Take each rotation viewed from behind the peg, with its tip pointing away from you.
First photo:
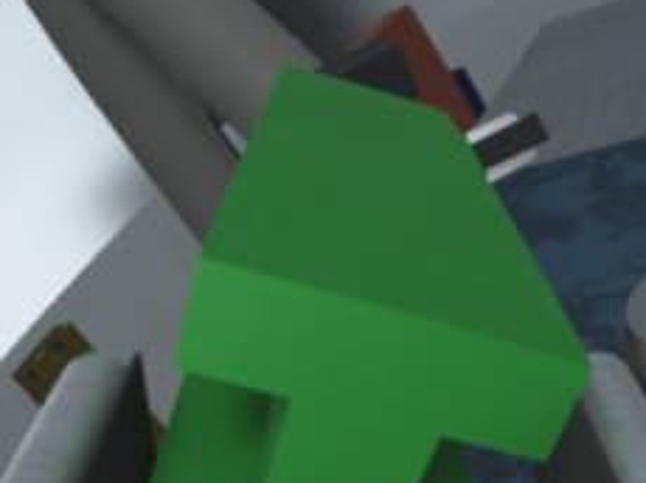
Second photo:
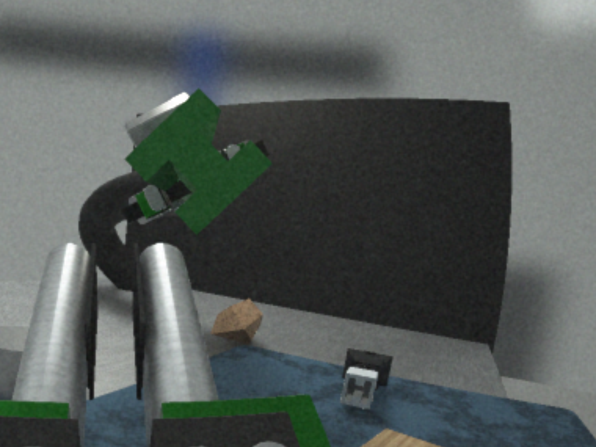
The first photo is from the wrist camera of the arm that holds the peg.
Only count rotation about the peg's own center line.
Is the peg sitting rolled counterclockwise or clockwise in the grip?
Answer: Clockwise
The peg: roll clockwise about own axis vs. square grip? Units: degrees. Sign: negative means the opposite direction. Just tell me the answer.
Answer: 17.1
